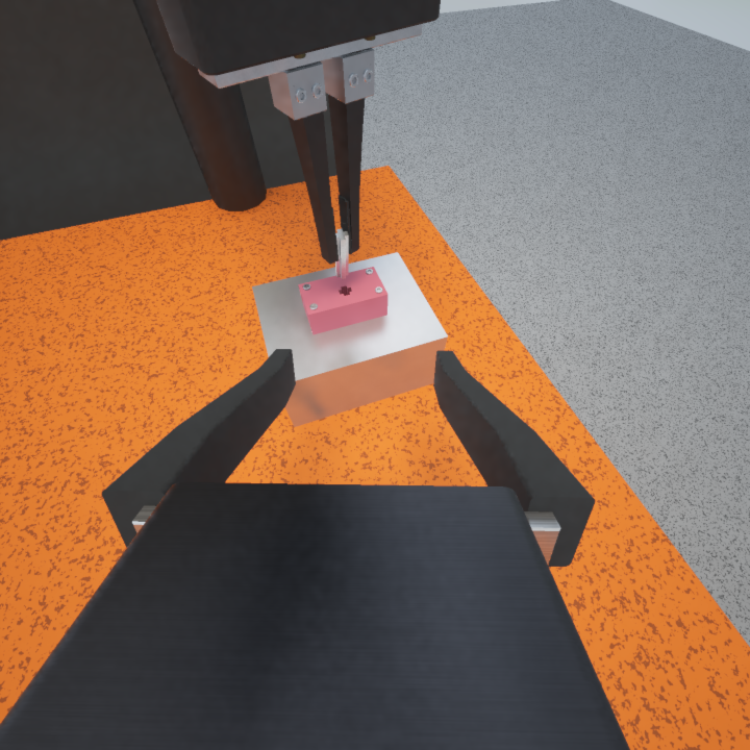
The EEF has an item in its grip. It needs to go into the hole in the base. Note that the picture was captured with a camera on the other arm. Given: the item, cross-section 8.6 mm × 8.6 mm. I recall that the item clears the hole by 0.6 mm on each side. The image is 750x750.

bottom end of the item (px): (342, 274)
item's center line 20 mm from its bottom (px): (341, 256)
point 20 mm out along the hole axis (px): (343, 269)
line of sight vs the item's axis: 36 degrees
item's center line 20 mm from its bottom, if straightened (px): (339, 251)
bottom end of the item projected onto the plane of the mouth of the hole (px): (343, 286)
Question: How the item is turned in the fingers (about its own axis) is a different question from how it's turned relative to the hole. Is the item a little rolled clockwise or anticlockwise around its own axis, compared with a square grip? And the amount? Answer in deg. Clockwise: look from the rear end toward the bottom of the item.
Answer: Unclear from this view: probably between 38 degrees clockwise and 8 degrees clockwise. I'd look again from closer, or from another side.
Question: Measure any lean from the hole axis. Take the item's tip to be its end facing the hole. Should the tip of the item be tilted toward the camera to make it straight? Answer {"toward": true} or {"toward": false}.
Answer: {"toward": true}
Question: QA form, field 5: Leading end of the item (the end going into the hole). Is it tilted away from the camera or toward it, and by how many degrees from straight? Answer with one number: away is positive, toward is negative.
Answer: 13°
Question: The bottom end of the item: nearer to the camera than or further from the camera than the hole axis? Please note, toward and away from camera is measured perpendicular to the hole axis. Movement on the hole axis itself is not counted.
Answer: further
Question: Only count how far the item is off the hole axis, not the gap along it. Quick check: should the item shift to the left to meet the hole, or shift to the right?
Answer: It should shift to the right.
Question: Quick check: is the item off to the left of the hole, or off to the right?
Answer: It's off to the left.
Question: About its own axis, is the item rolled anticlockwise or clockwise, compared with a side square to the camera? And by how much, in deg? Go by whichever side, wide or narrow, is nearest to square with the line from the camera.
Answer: Unclear from this view: somewhere between 2 degrees clockwise and 28 degrees anticlockwise. A closer look or another angle would help.
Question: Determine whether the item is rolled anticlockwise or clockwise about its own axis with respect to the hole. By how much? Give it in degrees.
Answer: Can't tell exactly from this view: probably between 10 degrees clockwise and 20 degrees anticlockwise. A closer look or another angle would help.
